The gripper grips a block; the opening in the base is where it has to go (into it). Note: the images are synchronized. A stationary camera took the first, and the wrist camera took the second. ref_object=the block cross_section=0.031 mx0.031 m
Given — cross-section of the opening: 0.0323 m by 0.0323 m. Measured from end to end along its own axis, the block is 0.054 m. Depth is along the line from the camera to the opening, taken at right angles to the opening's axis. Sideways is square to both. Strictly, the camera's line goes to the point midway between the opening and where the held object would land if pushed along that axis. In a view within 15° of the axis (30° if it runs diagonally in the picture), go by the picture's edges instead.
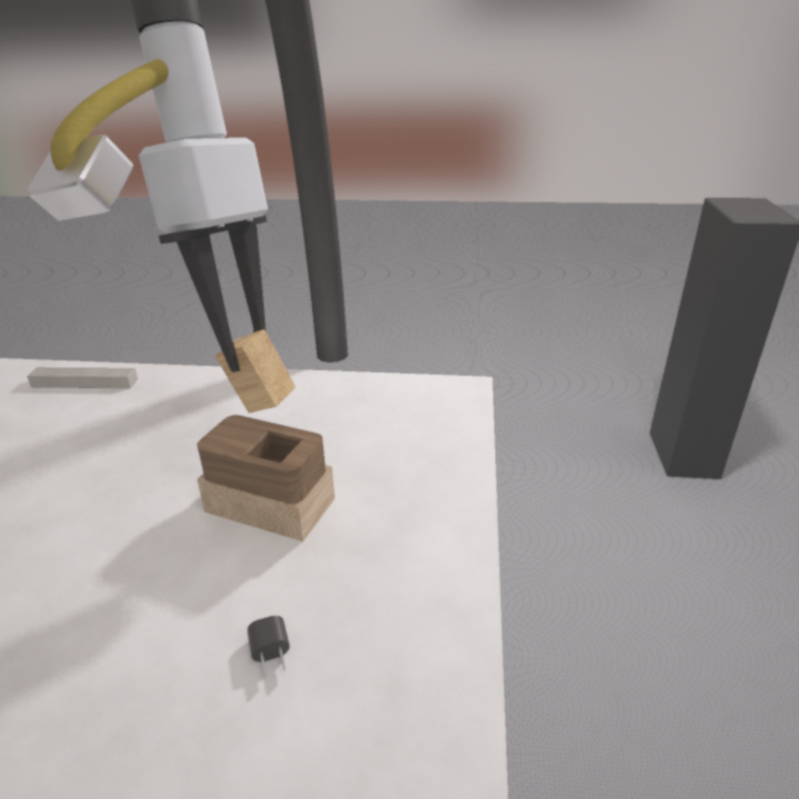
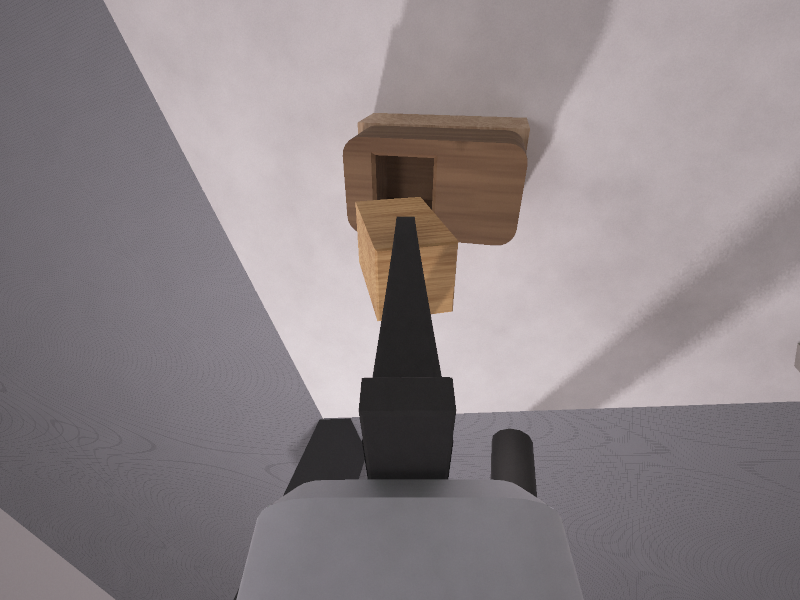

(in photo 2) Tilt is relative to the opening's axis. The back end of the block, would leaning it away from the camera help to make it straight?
Yes
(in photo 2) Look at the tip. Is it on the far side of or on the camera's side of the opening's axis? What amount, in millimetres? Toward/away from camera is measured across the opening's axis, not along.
Far side, 7 mm
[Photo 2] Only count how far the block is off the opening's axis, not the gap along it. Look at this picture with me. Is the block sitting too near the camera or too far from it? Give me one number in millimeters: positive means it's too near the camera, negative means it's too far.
-7 mm
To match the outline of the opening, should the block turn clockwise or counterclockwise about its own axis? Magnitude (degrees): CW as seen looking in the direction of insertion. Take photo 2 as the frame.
0°
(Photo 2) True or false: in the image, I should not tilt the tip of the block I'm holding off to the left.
True
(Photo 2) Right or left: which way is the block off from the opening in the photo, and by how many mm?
Right, 5 mm
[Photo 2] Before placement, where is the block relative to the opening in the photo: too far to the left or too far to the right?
It's too far to the right.
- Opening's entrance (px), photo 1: (273, 446)
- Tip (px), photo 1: (272, 400)
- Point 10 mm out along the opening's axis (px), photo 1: (272, 436)
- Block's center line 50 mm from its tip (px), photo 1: (242, 347)
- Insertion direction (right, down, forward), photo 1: [0.02, 0.85, 0.53]
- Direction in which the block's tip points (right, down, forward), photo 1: [0.41, 0.84, 0.36]
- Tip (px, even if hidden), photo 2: (388, 229)
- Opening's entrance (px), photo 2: (403, 187)
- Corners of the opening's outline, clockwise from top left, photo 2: (374, 155), (433, 159), (431, 216), (376, 212)
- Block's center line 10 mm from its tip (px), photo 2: (392, 237)
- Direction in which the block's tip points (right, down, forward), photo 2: [-0.22, -0.51, 0.83]
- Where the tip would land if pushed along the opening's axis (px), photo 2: (404, 202)
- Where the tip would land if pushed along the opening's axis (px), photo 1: (278, 440)
